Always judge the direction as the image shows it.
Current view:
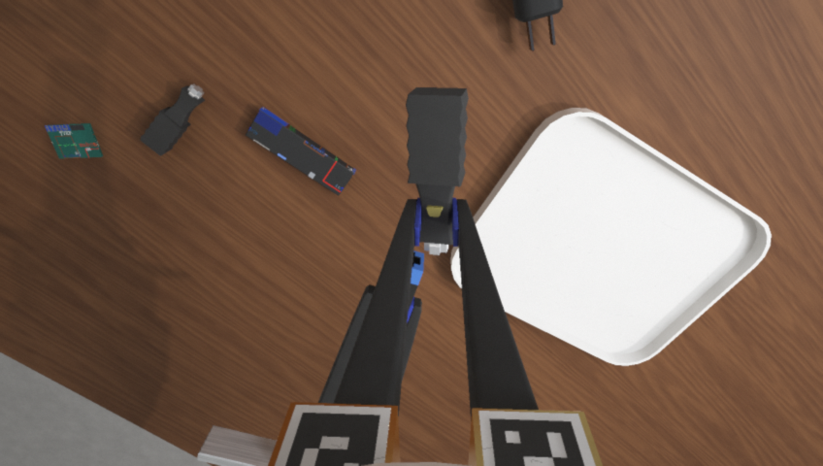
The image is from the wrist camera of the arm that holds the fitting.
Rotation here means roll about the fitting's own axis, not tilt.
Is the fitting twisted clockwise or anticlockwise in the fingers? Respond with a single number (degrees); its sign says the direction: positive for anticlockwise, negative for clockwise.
-10

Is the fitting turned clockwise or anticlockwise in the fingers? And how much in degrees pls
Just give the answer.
10 degrees clockwise
